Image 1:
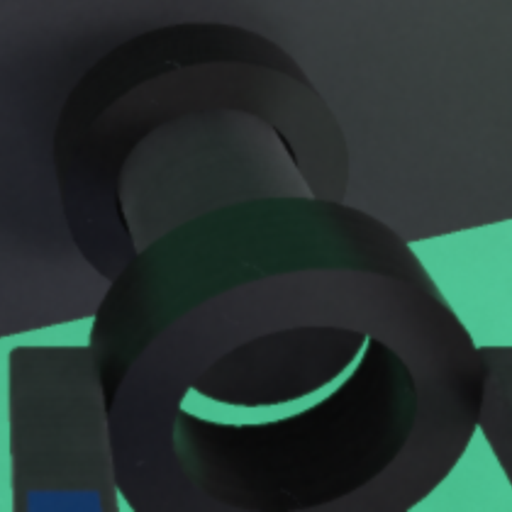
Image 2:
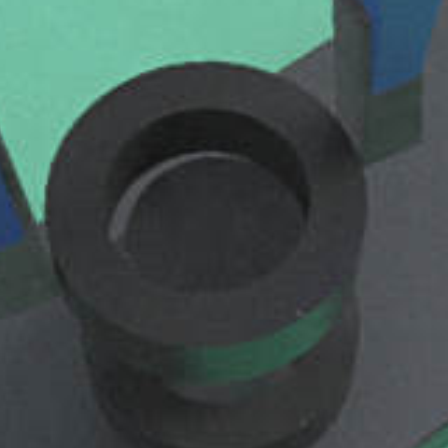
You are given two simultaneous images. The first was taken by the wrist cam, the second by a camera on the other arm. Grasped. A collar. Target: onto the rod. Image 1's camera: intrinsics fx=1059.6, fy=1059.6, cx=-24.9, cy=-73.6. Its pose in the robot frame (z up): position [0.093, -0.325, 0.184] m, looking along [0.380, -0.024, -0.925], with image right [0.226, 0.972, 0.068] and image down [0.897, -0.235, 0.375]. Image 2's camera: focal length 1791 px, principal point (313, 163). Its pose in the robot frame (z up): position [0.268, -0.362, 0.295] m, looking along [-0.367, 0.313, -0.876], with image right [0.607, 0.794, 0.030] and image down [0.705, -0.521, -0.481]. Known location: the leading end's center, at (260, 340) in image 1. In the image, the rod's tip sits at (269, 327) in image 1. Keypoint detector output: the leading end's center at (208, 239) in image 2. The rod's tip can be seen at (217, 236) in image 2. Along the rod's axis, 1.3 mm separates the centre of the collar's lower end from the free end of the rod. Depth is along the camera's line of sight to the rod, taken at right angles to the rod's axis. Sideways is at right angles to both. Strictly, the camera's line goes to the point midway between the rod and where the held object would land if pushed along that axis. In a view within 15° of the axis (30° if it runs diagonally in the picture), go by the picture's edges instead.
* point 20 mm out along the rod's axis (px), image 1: (338, 482)
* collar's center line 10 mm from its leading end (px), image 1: (291, 413)
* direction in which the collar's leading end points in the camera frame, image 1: [-0.07, -0.38, 0.92]
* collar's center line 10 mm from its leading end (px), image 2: (206, 202)
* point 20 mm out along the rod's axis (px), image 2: (214, 159)
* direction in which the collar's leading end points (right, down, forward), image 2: [-0.03, 0.48, 0.88]
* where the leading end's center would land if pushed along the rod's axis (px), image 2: (208, 244)
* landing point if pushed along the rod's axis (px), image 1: (256, 332)
